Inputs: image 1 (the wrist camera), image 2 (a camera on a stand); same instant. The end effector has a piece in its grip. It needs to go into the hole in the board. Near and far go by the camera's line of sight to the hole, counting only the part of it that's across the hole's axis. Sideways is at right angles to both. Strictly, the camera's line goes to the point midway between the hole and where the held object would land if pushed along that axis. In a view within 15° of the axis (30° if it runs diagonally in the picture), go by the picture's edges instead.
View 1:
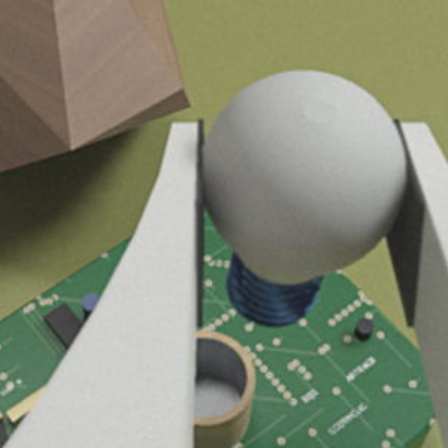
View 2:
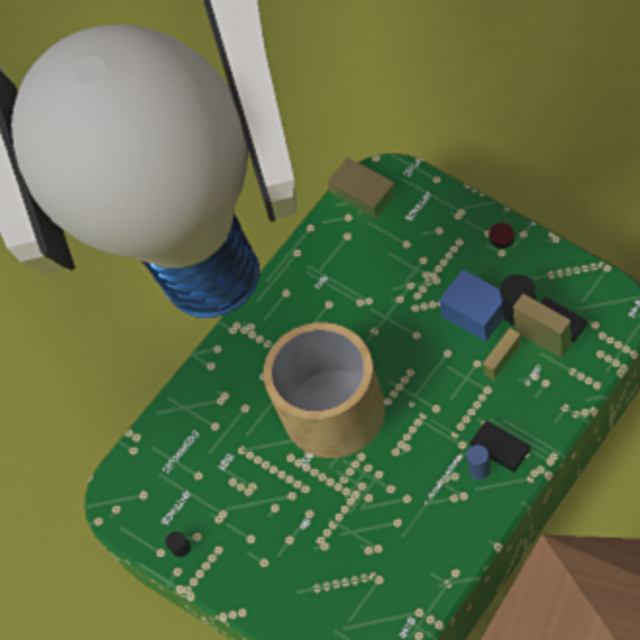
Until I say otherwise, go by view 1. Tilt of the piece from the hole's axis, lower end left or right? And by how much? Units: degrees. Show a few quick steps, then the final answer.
Lower end at [270, 289]
30 mm back along its center line: [302, 174]
If it were straight, that would be at [289, 175]
The difference has a component of 12.1 px right
At about 7.81 px/mm, that's 12.1 / 7.81 = 1.5 mm
Its top leans asin(1.5 / 30) = 3° that way, so its lower end points left
Final answer: 3° left

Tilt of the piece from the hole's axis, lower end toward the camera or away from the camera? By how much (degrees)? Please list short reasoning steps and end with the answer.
Lower end at [270, 289]
30 mm back along its center line: [302, 174]
If it were straight, that would be at [289, 175]
The difference has a component of 2.2 px away from the camera
At about 6.37 px/mm, that's 2.2 / 6.37 = 0.3 mm
Its top leans asin(0.3 / 30) = 1° that way, so its lower end points toward the camera
Final answer: 1° toward
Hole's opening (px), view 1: [204, 376]
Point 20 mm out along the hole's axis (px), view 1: [208, 322]
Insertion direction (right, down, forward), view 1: [-0.04, 0.55, 0.83]
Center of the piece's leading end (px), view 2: [212, 277]
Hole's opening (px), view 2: [317, 370]
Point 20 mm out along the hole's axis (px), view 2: [292, 306]
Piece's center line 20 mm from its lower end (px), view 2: [163, 194]
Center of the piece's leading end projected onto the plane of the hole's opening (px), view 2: [264, 383]
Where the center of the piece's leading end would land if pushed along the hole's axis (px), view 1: [255, 379]
